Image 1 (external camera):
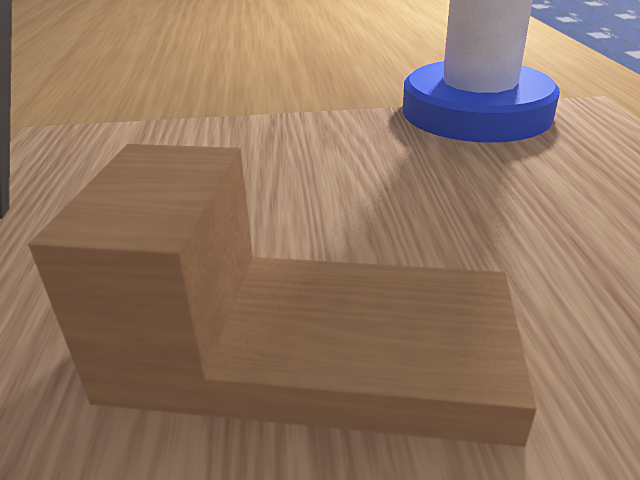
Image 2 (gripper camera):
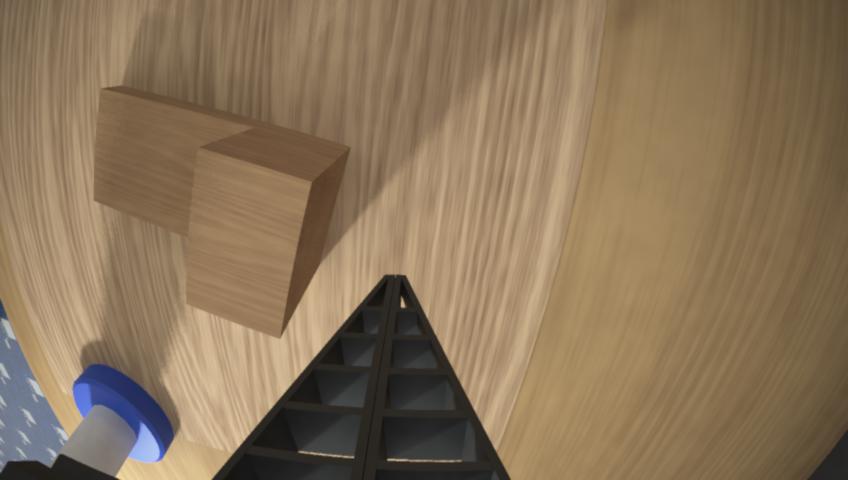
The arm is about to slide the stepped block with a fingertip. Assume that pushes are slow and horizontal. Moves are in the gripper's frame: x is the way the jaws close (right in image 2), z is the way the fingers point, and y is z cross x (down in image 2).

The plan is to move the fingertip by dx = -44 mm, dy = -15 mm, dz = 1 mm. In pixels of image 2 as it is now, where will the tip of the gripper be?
[262, 239]

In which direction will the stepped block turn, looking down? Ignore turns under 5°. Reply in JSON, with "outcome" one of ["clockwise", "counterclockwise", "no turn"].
{"outcome": "no turn"}
